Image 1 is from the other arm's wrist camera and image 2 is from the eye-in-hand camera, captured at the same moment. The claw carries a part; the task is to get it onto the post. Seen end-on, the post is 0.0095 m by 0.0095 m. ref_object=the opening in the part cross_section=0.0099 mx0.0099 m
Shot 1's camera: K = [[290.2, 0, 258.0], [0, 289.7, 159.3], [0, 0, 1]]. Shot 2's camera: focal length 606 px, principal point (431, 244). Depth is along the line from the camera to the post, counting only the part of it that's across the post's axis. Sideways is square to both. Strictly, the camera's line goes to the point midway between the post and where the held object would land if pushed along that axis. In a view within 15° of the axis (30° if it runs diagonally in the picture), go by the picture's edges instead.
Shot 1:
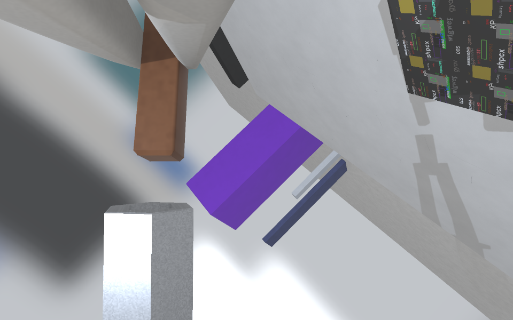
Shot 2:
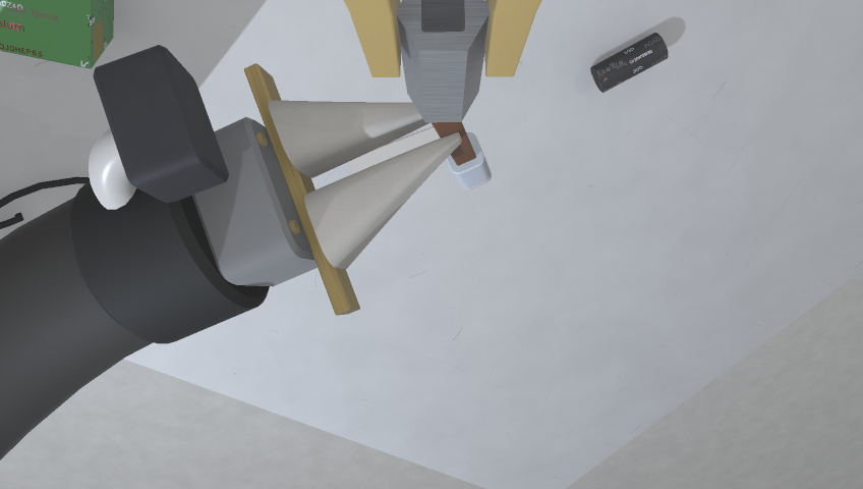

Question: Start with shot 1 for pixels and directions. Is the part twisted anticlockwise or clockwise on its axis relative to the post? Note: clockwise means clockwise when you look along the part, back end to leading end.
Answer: clockwise
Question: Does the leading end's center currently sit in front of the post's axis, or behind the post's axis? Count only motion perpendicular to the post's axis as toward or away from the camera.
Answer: behind
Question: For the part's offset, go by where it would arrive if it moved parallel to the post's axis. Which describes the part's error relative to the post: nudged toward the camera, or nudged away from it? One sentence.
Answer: It's nudged away from the camera.
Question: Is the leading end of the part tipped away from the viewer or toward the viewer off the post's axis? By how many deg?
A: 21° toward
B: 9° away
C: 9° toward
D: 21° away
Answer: C
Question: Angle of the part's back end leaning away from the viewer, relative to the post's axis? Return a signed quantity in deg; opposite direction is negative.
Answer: +9
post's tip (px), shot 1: (159, 158)
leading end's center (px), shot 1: (150, 206)
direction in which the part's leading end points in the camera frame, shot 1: [0.00, -1.00, 0.03]
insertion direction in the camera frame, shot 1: [0.00, -0.98, 0.19]
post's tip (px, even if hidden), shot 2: (436, 101)
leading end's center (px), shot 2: (443, 92)
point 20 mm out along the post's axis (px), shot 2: (426, 80)
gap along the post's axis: 11.4 mm
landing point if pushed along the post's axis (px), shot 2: (448, 104)
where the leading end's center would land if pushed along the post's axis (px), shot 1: (154, 160)
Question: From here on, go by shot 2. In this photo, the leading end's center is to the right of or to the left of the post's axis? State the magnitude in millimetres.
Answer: 2.9 mm right
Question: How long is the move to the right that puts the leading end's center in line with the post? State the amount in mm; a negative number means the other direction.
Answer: -2.9
